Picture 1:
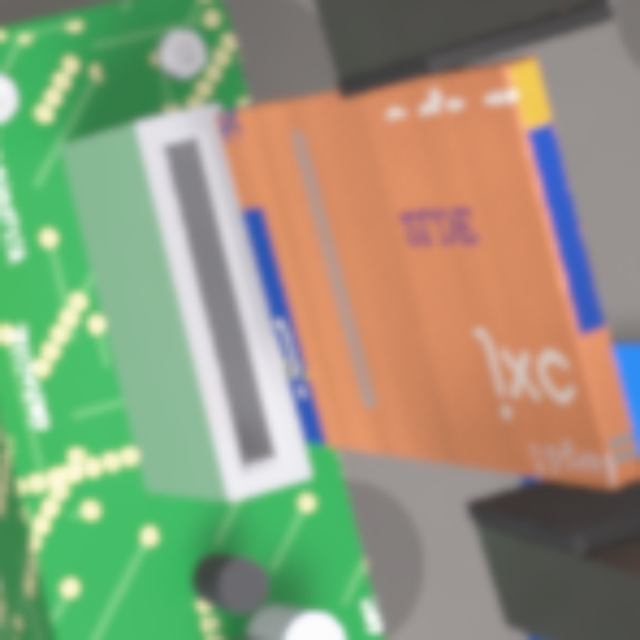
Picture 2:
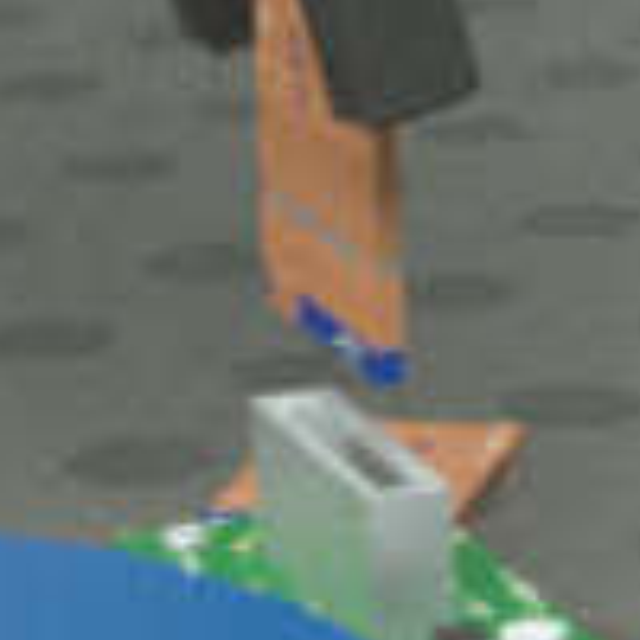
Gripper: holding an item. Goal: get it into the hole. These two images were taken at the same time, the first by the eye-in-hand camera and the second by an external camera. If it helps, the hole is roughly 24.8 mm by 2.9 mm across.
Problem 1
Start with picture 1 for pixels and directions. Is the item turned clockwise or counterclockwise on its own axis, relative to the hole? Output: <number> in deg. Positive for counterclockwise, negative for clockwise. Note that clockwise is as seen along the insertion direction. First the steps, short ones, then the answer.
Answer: Across its leading end, its midline runs from (225, 110) to (314, 437)
Matched to the hole, that would run from (233, 108) to (306, 439)
So it's rolled about 3° counterclockwise
=> 3
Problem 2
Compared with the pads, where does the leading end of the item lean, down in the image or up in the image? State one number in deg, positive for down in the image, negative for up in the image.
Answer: -4
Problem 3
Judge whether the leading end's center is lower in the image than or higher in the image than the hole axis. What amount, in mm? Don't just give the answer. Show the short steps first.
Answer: Leading end at (270, 274), hole at (223, 300)
Gap along the axis ≈ 8.1 mm
Pushed straight in, it lands at (215, 281)
Its miss has a component of 20.6 px up in the image
Scale that way ≈ 13.45 px/mm
Offset = 20.6 / 13.45 = 1.5 mm
=> Higher, 1.5 mm
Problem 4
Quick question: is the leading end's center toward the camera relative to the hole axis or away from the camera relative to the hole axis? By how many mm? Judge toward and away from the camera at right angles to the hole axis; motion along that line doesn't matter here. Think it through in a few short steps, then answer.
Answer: Picture 1: leading end at (270, 274), hole at (223, 300)
Picture 2: leading end at (333, 342), hole at (347, 441)
Let g be the gap along the axis, d the offset away from picture 1's camera, and s the offset downward in picture 1
s ≈ -1.5 mm
In picture 1 it looks 3.3 mm out along the axis: 0.47 g + 0.88 d + 0.01 s = 3.3
In picture 2 it looks 8.1 mm out along the axis: 0.95 g + 0.06 d - 0.31 s = 8.1
Solving: g = 8.1 mm, d = -0.5 mm
=> Toward, 0.5 mm
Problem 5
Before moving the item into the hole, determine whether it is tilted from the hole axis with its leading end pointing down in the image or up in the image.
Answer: Up
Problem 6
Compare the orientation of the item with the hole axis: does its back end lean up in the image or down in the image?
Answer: Down
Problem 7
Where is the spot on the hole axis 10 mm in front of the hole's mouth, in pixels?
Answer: (293, 294)
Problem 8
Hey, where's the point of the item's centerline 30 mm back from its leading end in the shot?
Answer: (553, 273)
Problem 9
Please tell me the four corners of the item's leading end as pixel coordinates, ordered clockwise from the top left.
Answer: (212, 114), (238, 106), (327, 432), (301, 441)
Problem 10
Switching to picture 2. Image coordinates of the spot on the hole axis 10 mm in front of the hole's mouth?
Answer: (342, 324)
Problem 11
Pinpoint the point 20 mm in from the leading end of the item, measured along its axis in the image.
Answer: (326, 107)
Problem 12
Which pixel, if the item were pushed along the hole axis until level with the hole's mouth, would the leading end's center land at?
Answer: (338, 436)
